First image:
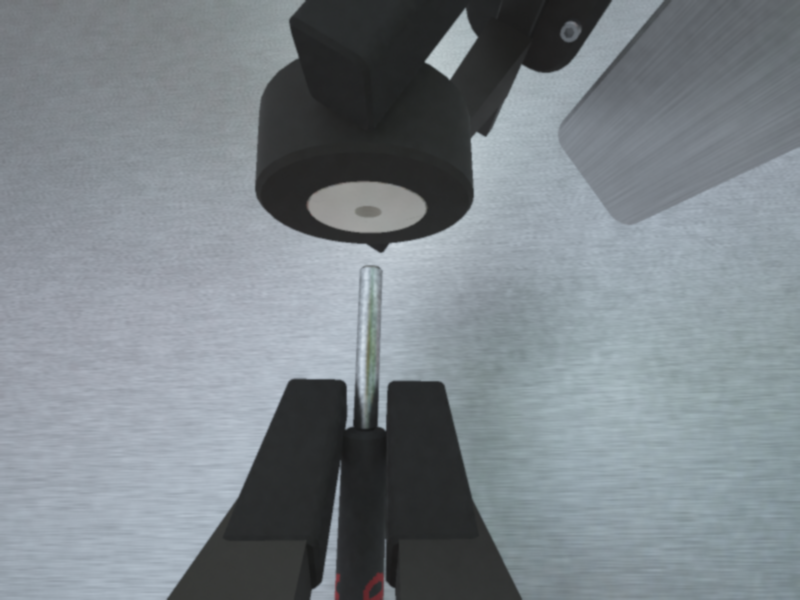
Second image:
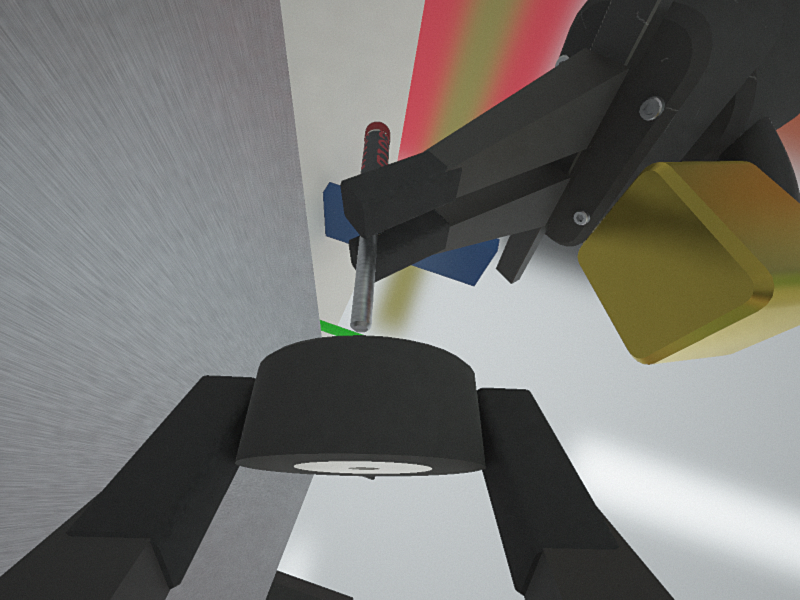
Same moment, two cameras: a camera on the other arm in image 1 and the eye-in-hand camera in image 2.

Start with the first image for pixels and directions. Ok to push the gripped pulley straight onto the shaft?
Not yet. Tilt the gripped pulley's tail end 2 degrees right, pivoting on its leading end. Shift the gripped pulley 0.9 mm right and 2.2 mm away from the camera. Then slide it straight on.
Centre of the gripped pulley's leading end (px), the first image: (368, 212)
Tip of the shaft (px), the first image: (371, 266)
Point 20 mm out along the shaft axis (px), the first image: (375, 162)
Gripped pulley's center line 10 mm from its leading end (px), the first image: (368, 159)
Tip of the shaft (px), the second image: (360, 329)
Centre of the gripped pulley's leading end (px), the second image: (369, 378)
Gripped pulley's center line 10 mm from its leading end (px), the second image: (365, 439)
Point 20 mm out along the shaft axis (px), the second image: (350, 443)
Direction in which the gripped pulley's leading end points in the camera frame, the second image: [0.01, -0.85, 0.53]
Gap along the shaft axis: 9.2 mm
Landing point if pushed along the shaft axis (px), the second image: (372, 331)
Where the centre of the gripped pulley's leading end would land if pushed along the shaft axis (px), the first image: (366, 263)

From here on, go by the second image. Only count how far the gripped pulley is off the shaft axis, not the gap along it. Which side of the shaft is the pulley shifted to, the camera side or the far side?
The far side, 0.6 mm.
